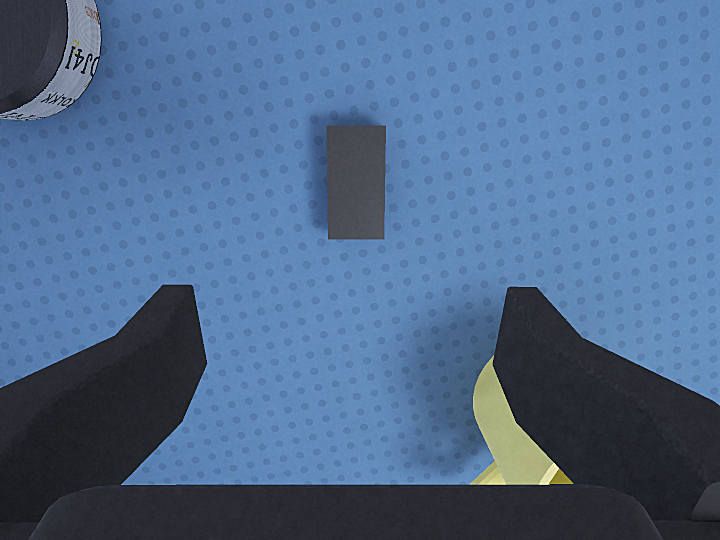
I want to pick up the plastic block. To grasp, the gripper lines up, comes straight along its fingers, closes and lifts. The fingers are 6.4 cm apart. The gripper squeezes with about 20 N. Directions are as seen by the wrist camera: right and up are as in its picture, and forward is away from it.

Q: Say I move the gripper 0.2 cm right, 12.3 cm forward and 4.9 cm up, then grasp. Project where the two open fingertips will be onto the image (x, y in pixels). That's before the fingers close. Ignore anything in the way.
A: (294, 193) and (426, 194)

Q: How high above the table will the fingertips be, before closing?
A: 1.8 cm

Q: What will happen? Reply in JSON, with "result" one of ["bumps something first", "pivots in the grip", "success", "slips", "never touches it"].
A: {"result": "success"}

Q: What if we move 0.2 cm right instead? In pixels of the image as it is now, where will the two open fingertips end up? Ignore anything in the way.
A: (212, 327) and (510, 328)

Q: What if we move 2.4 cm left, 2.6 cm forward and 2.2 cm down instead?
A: (143, 397) and (380, 397)

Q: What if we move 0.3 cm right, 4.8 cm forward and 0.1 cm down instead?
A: (262, 311) and (462, 312)

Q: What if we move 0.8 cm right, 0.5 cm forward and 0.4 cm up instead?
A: (243, 305) and (525, 306)

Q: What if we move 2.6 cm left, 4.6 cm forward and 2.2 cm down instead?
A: (167, 378) and (371, 379)

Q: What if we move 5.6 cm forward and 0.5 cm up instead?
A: (258, 291) and (448, 292)

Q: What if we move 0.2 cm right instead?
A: (208, 326) and (506, 328)

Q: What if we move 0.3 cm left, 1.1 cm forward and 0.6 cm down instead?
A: (204, 345) and (472, 346)
